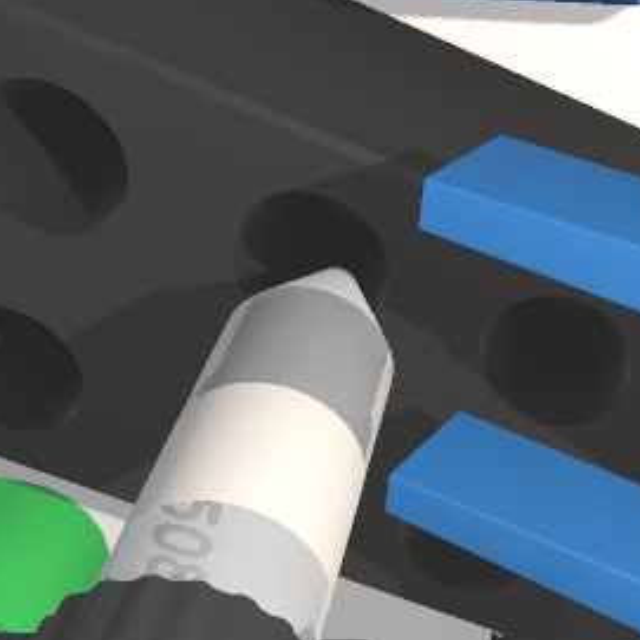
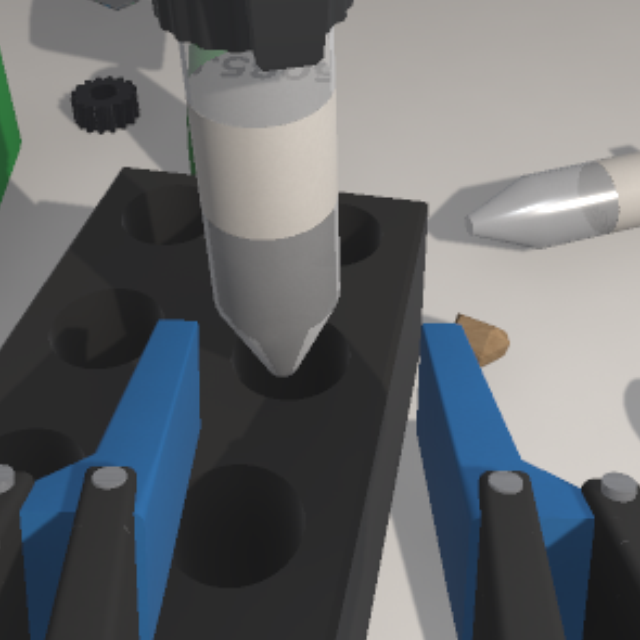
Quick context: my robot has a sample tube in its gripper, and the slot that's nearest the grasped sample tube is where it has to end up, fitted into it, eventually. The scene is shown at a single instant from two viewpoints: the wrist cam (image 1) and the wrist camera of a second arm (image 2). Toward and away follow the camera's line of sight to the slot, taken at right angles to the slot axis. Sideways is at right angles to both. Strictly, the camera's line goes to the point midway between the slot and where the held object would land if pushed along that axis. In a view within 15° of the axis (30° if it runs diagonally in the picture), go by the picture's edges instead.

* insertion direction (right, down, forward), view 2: [0.02, 0.82, 0.58]
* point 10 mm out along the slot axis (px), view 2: [289, 322]
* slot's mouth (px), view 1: [310, 265]
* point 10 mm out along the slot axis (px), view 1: [294, 294]
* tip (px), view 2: [283, 365]
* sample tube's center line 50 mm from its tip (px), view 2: [268, 190]

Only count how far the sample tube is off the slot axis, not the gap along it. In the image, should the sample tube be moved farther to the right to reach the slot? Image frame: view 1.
No

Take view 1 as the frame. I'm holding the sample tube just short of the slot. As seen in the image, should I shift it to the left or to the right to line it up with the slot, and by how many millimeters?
To the left, 5.3 mm
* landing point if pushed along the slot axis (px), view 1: [339, 279]
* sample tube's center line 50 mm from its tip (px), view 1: [267, 465]
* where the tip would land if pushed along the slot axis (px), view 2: [283, 371]
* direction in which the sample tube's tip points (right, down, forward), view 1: [0.00, -0.60, 0.80]
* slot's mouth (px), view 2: [290, 354]
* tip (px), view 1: [337, 284]

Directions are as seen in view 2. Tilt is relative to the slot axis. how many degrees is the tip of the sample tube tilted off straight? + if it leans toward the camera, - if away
-3°

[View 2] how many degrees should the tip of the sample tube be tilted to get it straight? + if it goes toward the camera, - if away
+3°

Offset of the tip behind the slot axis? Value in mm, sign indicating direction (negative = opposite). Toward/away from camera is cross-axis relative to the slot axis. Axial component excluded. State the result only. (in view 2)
-5.0

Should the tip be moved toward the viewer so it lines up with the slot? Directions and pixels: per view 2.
no
